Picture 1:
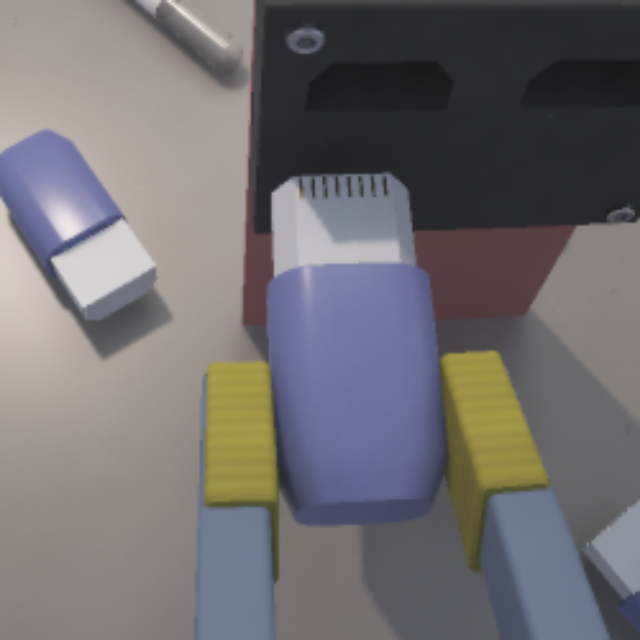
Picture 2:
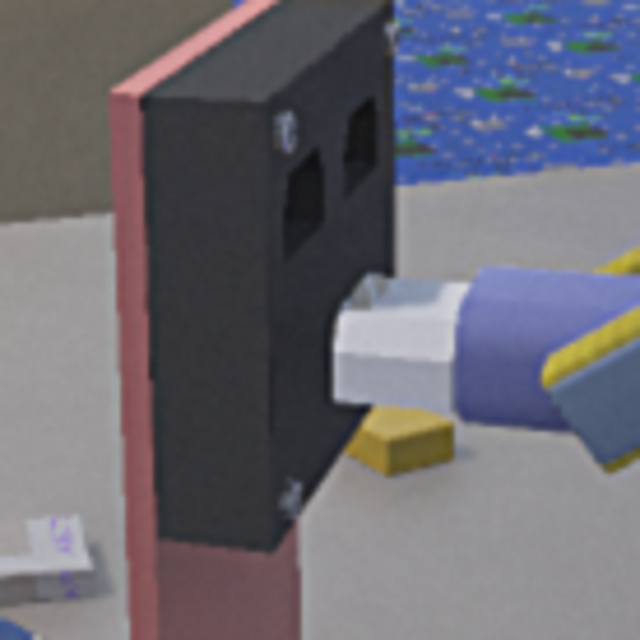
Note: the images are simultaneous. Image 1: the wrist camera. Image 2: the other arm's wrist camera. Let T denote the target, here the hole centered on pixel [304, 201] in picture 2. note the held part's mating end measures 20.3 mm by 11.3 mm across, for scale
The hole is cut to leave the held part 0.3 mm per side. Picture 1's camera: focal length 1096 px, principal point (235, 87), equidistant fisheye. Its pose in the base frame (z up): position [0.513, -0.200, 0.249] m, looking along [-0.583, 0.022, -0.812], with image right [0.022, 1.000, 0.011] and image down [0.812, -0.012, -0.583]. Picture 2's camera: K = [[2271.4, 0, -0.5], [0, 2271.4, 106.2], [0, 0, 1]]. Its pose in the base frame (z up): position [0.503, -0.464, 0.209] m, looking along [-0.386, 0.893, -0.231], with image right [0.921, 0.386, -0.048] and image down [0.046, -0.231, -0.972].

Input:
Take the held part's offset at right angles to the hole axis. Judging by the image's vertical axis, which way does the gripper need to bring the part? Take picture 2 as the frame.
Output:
Up

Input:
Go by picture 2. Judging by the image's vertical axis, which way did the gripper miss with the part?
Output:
Down

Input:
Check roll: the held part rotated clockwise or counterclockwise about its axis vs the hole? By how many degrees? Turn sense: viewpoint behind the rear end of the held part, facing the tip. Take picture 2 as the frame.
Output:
Counterclockwise, 1°
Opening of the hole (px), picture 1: (381, 87)
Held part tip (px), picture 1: (339, 193)
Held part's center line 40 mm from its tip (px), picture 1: (359, 450)
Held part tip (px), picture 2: (352, 332)
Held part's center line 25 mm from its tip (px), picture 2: (542, 349)
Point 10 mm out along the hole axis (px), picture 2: (377, 205)
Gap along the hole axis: 8 mm
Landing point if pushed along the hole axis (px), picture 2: (296, 328)
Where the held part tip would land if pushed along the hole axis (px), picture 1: (335, 149)

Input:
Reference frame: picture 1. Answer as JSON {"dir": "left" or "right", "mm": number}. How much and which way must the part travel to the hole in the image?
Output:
{"dir": "right", "mm": 8}

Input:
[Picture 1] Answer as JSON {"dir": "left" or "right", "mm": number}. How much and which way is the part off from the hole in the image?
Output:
{"dir": "left", "mm": 8}
